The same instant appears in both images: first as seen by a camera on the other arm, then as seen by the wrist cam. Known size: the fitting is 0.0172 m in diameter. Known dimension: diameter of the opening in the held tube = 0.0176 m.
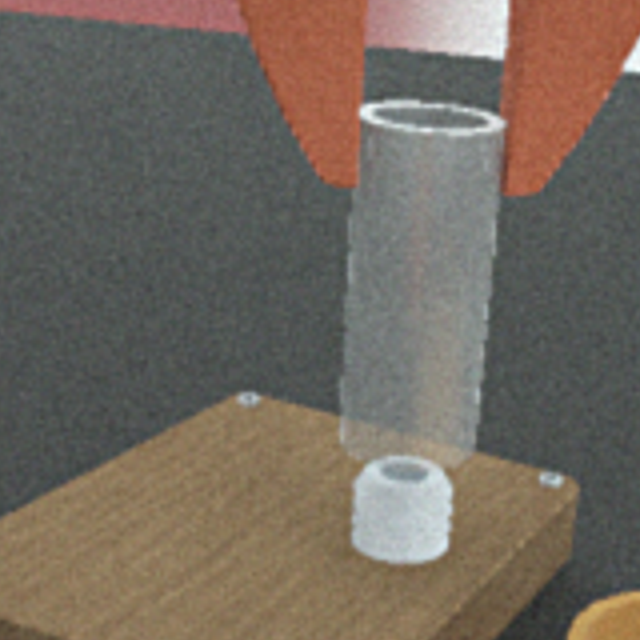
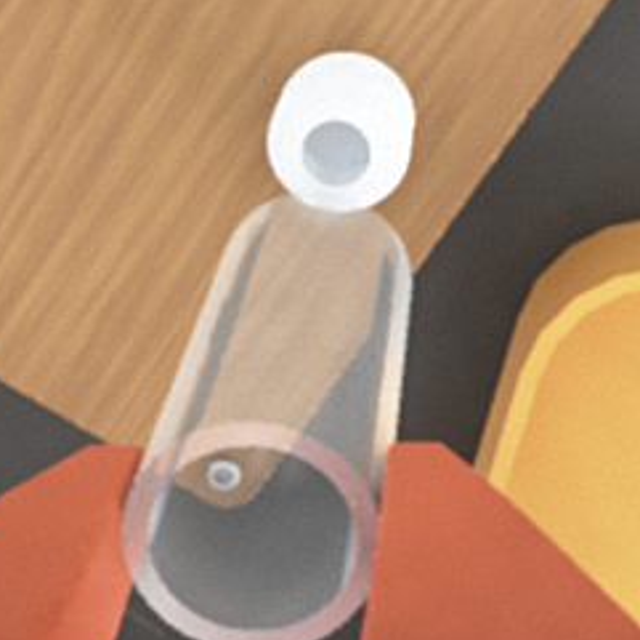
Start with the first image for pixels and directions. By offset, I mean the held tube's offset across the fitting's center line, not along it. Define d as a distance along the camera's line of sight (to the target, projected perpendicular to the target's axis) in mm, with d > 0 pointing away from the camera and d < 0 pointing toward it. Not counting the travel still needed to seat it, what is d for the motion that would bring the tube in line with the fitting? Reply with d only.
11.7
